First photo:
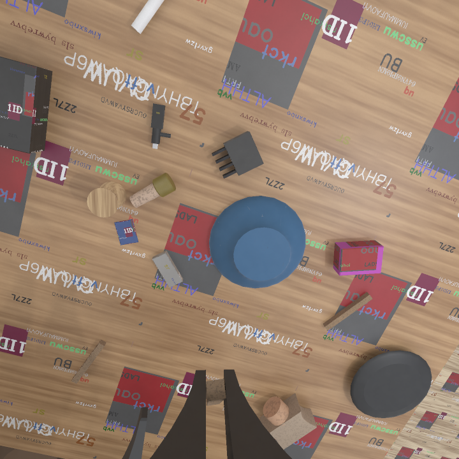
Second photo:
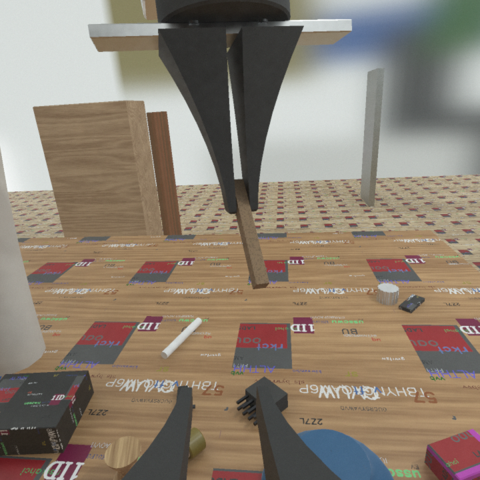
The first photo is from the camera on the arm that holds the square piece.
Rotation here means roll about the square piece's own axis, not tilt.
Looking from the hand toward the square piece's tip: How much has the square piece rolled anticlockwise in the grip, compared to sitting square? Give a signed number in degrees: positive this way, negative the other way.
+7
